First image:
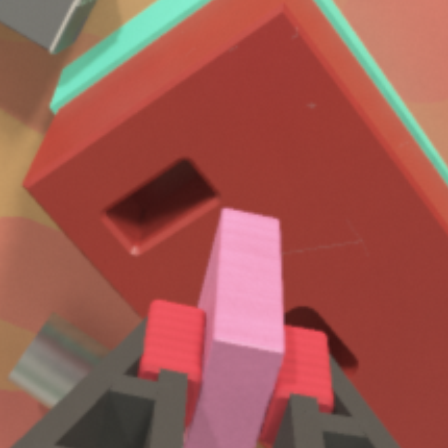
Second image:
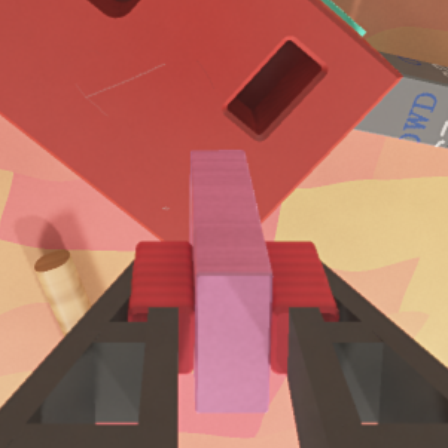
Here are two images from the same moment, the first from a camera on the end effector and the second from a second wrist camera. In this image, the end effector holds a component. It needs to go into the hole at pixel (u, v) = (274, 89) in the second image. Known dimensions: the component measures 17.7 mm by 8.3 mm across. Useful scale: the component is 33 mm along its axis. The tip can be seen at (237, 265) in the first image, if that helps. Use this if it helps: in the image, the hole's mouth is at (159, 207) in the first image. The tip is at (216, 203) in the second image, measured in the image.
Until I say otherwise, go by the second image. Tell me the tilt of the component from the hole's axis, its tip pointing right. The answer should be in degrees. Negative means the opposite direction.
0
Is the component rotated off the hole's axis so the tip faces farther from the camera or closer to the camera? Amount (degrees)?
Closer, 1 deg
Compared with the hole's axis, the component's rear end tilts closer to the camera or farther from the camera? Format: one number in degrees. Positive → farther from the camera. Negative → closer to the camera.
1
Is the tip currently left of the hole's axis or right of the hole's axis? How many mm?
Left, 14 mm
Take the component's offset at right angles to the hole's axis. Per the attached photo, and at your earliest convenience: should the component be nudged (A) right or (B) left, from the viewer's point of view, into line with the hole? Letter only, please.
A
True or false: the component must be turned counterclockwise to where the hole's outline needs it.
False
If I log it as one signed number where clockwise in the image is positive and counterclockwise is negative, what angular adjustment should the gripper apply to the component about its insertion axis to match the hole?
41°
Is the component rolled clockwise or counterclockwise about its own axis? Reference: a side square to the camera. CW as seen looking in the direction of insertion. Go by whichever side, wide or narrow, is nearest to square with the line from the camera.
Clockwise
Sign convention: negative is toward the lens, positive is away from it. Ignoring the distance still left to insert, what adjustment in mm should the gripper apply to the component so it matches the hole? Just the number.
-6
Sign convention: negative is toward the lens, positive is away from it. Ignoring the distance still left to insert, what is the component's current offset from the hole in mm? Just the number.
6
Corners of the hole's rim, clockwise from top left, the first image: (103, 215), (186, 160), (217, 198), (135, 251)
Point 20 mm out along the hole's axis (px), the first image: (148, 265)
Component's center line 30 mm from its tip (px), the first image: (232, 389)
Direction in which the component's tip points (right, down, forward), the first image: [0.00, -0.29, 0.96]
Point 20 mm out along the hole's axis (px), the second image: (290, 126)
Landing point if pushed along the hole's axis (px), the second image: (209, 133)
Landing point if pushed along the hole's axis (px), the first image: (240, 178)
